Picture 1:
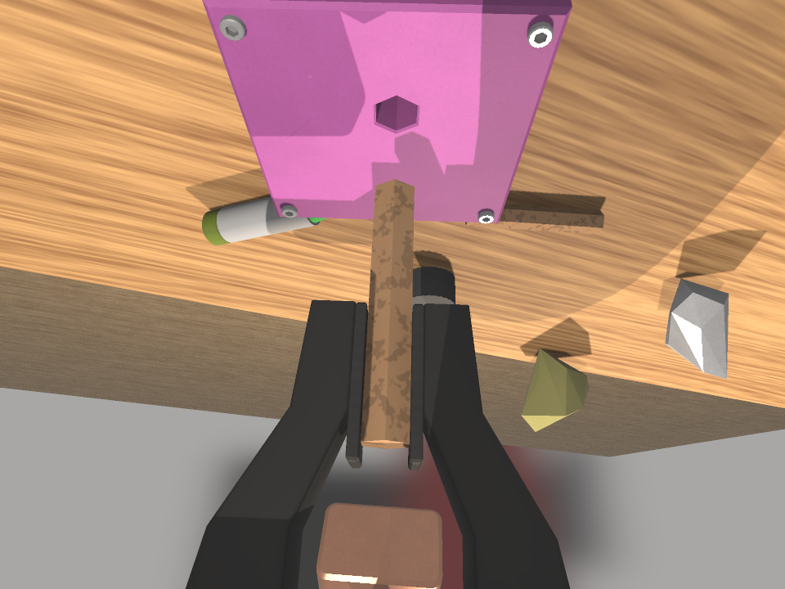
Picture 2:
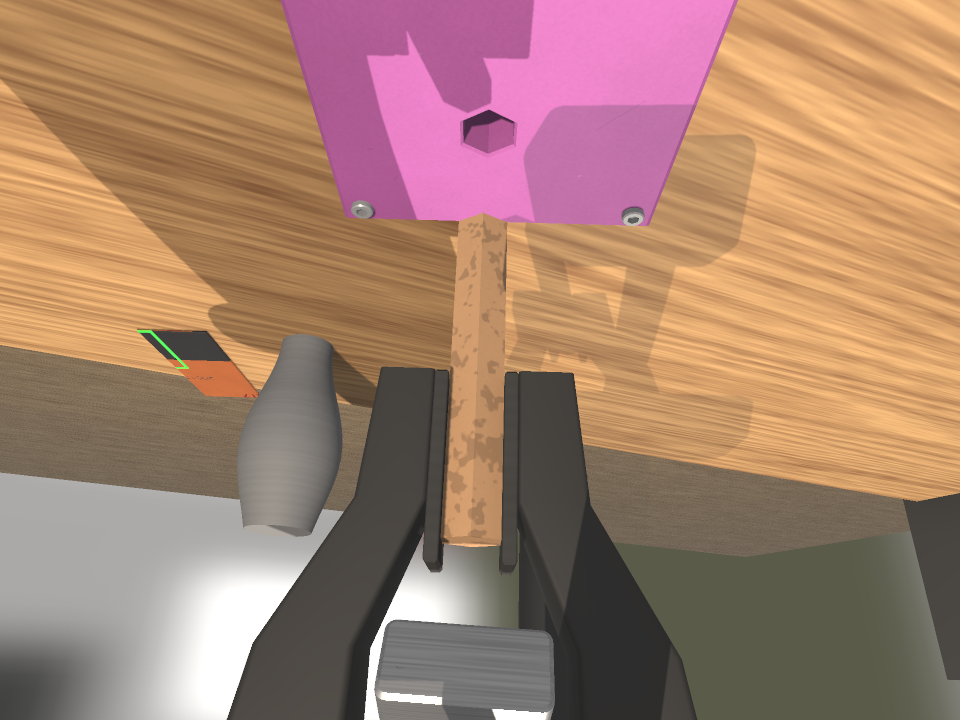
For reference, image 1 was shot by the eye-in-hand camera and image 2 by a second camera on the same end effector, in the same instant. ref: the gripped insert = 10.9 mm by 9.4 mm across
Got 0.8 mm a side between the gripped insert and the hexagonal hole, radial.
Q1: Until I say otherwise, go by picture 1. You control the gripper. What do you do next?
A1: It's lined up and straight, so guide it straight in.

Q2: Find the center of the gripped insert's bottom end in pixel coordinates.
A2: [394, 192]

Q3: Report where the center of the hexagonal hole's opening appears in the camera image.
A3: [396, 115]

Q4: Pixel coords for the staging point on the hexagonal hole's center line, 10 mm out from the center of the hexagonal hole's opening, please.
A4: [395, 144]

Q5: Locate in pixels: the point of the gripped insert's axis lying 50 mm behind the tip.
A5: [387, 392]

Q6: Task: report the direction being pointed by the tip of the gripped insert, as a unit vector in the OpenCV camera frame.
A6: [0.04, -0.91, 0.42]

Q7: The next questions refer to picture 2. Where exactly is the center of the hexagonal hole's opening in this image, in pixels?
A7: [488, 134]

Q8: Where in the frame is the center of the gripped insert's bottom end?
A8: [482, 230]

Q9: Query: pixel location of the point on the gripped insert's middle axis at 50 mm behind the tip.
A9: [473, 476]

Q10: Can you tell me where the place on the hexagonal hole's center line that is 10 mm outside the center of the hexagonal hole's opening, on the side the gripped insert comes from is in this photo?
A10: [487, 170]

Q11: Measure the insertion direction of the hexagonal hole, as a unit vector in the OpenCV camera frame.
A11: [0.04, -0.91, 0.42]

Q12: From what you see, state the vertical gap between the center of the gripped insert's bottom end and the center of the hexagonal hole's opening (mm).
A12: 25.2 mm

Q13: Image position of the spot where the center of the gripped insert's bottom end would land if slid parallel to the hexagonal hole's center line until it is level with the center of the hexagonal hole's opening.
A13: [486, 134]

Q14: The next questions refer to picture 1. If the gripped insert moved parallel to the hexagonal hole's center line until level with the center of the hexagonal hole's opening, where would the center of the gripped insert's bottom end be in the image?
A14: [397, 115]
